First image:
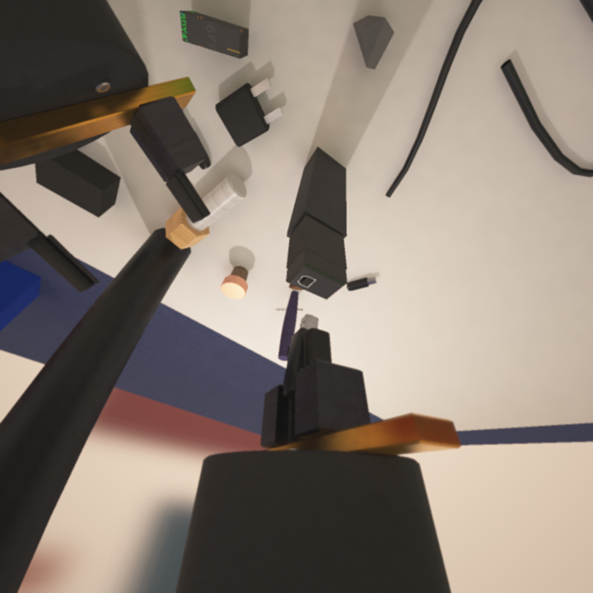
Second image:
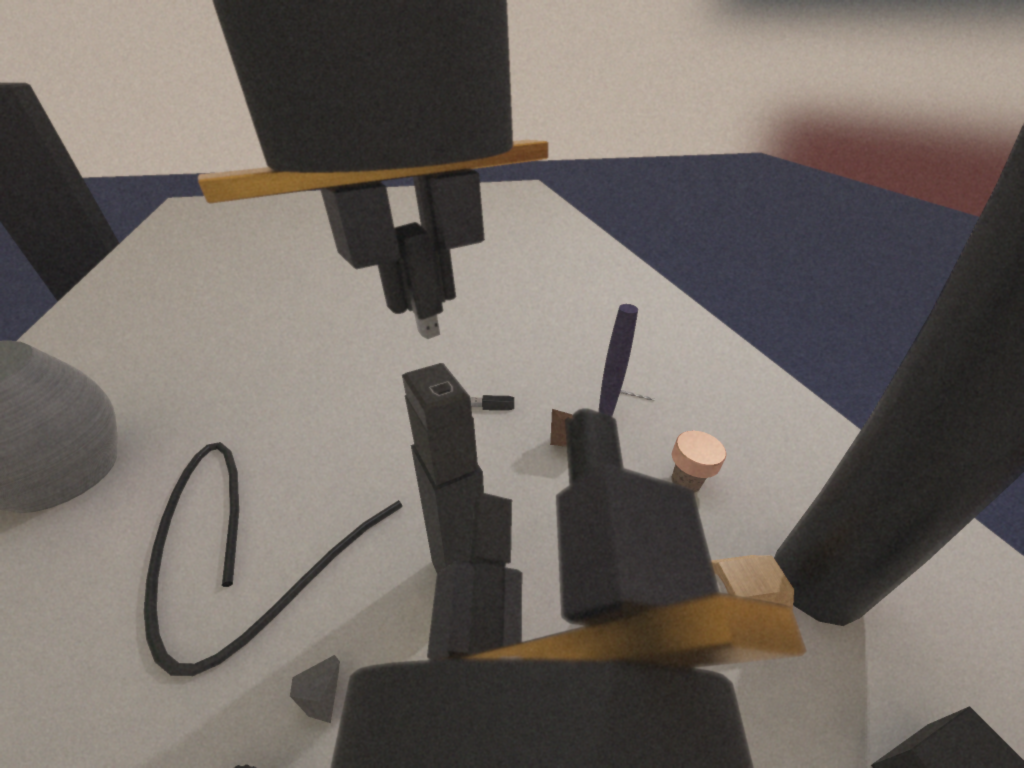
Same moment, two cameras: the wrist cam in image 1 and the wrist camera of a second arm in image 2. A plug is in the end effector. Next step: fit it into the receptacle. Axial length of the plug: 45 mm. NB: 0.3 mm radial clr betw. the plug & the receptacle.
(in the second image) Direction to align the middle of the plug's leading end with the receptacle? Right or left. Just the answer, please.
Right
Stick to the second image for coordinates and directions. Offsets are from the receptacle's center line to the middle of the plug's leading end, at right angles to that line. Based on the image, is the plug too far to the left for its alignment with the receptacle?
Yes
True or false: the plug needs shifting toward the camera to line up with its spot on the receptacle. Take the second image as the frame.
True
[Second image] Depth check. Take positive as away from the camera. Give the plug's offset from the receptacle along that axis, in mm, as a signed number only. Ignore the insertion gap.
+2.1
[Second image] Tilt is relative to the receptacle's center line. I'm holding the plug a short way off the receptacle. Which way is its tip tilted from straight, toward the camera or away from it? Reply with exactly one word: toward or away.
away
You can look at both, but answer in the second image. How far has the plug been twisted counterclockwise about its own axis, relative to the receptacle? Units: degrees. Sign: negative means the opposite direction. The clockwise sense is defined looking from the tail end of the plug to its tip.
+3
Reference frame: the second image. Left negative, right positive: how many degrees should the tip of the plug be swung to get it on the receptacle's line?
-2°
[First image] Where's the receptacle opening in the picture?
(306, 281)
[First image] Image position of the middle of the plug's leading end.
(309, 319)
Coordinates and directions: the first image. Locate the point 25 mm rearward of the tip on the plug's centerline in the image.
(303, 357)
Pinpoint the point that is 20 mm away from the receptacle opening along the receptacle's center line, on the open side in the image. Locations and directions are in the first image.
(305, 307)
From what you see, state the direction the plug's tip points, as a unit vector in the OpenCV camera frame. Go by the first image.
[0.14, -0.67, 0.73]
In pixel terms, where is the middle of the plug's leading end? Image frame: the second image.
(430, 332)
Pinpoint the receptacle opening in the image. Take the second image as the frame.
(442, 388)
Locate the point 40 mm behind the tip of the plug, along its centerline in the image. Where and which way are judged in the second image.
(413, 242)
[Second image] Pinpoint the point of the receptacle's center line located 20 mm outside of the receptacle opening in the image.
(436, 350)
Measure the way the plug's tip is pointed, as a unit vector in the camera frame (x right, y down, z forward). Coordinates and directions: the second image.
[0.01, 0.70, 0.71]
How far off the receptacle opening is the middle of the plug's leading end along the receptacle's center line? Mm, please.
27.4 mm
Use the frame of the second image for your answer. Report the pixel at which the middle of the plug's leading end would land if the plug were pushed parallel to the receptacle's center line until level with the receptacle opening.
(438, 386)
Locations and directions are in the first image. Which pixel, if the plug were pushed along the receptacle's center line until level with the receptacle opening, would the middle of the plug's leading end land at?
(310, 281)
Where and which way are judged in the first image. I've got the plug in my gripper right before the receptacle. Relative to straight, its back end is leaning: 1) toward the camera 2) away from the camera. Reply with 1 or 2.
1
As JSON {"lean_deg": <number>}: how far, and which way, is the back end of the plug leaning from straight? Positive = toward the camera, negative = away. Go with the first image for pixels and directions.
{"lean_deg": 9}
